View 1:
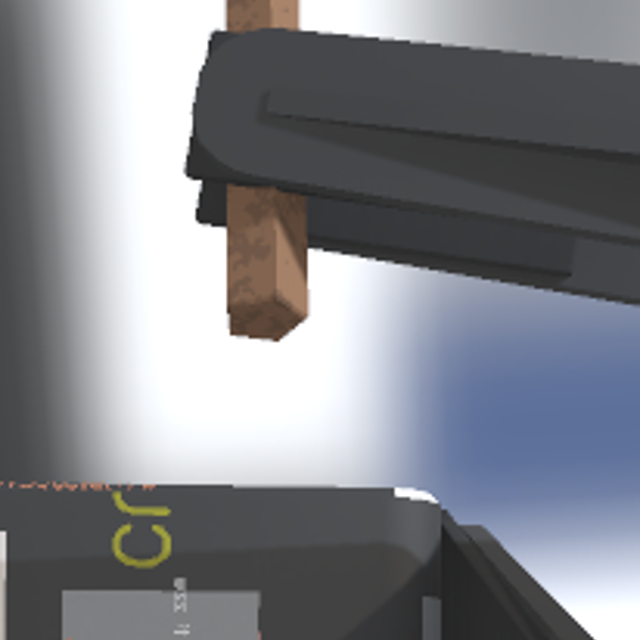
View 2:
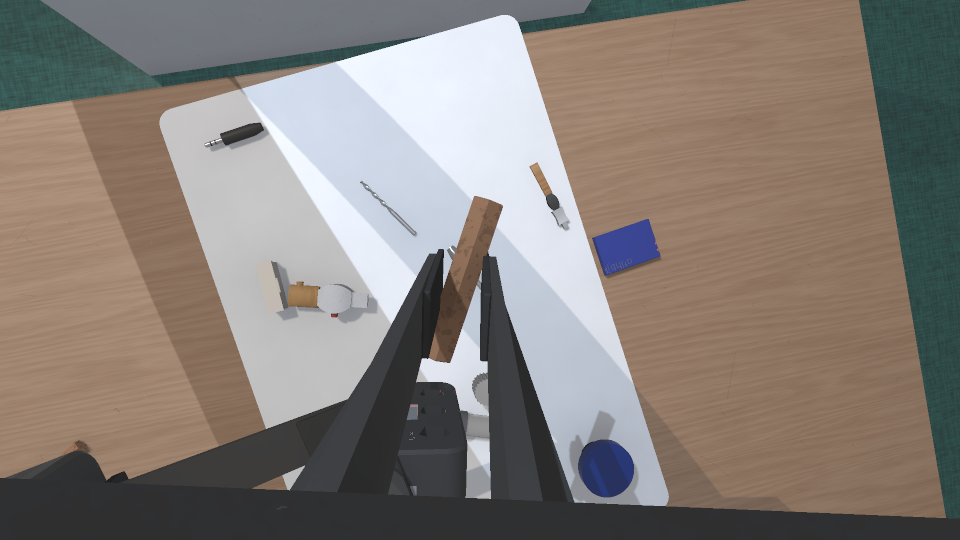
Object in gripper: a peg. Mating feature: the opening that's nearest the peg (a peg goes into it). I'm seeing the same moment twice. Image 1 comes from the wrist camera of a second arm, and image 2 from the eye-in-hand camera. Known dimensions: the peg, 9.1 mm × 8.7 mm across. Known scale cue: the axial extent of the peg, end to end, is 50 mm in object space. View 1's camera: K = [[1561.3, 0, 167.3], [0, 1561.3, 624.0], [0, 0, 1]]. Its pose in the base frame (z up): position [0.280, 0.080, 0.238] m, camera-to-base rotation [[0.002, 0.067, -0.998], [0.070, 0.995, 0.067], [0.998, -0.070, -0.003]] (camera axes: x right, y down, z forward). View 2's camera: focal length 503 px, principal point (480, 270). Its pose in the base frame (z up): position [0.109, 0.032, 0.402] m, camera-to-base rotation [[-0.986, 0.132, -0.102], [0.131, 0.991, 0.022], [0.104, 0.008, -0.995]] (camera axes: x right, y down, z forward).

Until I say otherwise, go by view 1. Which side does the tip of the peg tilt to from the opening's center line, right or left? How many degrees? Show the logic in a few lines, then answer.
Tip at (264, 321)
30 mm back along its center line: (260, 97)
If it were straight, that would be at (266, 51)
The difference has a component of 6.6 px left
At about 8.98 px/mm, that's 6.6 / 8.98 = 0.7 mm
Its rear end leans asin(0.7 / 30) = 1° that way, so its tip points right
Final answer: 1 degree right
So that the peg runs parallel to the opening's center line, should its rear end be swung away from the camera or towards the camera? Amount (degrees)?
17 degrees towards
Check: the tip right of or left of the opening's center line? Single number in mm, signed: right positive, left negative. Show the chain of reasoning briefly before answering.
Tip at (264, 321), opening at (292, 523)
Gap along the axis ≈ 21.9 mm
Pushed straight in, it lands at (262, 523)
Its miss has a component of 30.0 px left
Scale that way ≈ 9.45 px/mm
Offset = 30.0 / 9.45 = 3.2 mm
Final answer: -3.2
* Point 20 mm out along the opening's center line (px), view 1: (293, 338)
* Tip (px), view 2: (435, 357)
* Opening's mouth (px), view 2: (434, 432)
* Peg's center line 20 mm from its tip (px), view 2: (457, 295)
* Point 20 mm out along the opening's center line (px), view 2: (436, 366)
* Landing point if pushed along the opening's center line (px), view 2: (434, 427)
